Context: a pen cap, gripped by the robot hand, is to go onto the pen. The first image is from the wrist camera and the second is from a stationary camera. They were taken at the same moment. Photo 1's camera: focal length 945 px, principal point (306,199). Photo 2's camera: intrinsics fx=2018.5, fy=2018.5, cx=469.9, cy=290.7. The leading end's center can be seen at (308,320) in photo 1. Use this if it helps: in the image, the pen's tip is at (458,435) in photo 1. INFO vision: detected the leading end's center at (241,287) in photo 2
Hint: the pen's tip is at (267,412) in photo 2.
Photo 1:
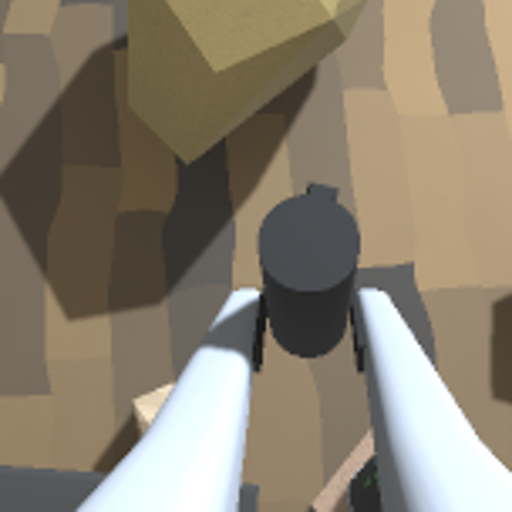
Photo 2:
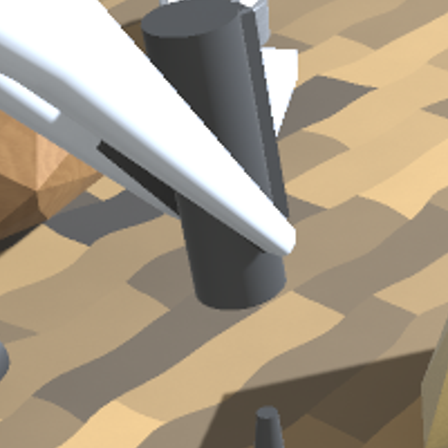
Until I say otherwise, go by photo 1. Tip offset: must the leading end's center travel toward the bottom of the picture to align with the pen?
Yes

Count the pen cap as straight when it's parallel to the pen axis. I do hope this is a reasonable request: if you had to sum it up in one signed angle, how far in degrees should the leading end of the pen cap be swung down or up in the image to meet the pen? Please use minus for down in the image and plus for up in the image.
-3.8°

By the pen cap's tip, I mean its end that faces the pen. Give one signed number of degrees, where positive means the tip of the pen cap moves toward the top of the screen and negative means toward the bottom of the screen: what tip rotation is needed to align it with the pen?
-3.8

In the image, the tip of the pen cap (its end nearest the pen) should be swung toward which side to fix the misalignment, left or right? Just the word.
left

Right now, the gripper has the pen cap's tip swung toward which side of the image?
Right

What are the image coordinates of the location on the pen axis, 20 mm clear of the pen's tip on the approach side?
(487,412)

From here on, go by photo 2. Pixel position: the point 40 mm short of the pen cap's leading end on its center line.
(196,53)

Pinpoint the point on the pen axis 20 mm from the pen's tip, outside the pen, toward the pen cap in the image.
(260,292)

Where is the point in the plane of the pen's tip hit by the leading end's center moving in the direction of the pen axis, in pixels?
(241,291)

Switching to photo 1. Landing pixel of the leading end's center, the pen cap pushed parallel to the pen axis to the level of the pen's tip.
(307,321)

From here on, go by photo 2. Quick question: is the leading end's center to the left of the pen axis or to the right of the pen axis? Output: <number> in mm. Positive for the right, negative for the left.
-2.7

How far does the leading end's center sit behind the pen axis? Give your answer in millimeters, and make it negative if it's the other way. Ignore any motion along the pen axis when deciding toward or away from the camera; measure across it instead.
33.7
